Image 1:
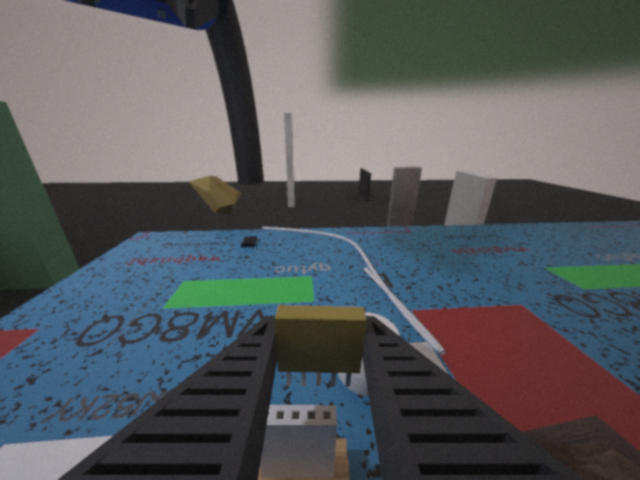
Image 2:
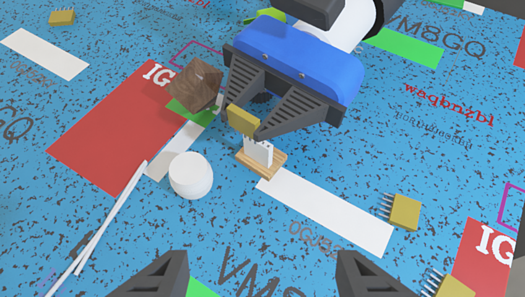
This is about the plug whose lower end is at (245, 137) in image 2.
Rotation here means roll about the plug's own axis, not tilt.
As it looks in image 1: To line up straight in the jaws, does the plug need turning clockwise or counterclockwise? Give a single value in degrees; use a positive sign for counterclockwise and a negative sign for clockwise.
0

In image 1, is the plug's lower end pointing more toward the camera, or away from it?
Away

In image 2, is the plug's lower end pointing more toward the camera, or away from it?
Away
